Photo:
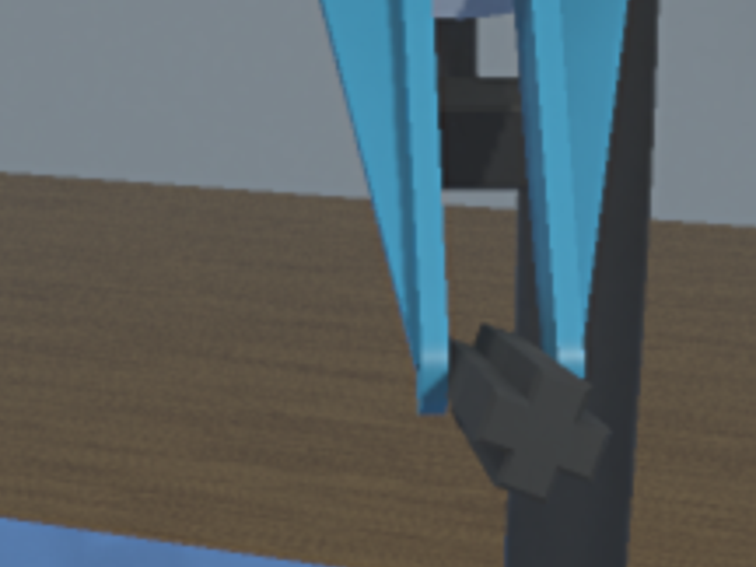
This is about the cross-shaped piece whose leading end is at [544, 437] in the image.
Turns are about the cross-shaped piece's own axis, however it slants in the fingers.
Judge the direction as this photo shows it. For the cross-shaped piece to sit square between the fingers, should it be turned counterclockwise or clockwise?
counterclockwise
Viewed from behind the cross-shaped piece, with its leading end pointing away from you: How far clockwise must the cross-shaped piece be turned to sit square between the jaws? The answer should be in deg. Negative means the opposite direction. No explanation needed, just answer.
21
